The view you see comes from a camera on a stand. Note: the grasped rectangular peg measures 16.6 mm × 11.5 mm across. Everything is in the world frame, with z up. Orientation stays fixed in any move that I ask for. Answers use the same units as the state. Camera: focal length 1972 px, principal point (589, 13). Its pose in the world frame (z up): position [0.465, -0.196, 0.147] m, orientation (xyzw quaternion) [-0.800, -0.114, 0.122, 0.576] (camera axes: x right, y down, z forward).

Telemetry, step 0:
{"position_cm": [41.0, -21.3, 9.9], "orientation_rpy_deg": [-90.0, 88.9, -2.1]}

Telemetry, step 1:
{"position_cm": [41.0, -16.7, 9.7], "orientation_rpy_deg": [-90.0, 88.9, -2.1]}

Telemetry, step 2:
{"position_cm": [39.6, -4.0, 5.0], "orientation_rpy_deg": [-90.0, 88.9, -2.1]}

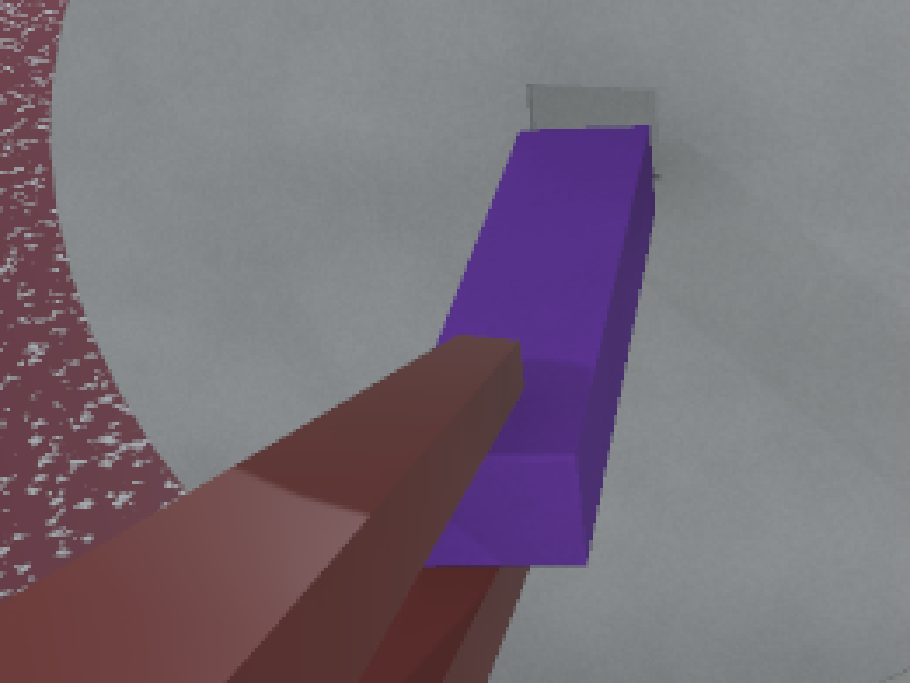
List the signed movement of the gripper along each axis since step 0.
[-1.4, 17.3, -4.9]
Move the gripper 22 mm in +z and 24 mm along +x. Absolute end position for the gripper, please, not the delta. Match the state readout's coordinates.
[42.0, -4.0, 7.2]
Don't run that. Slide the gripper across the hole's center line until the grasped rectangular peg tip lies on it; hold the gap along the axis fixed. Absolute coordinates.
[39.6, -4.0, 5.3]
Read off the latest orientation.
[-90.0, 88.9, -2.1]
